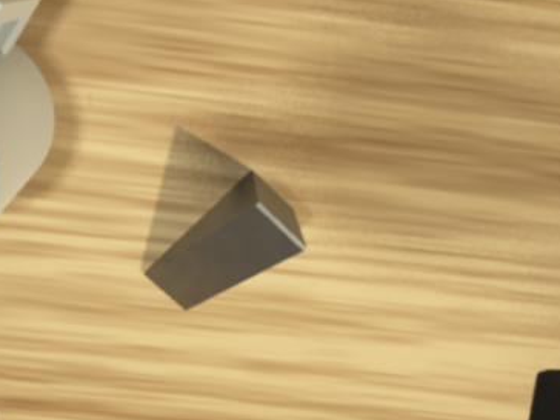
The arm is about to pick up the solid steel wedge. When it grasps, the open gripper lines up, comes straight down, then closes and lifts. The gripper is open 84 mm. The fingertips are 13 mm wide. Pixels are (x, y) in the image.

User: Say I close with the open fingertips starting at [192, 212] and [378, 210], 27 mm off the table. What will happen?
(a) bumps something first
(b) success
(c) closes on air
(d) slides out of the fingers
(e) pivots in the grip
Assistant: d
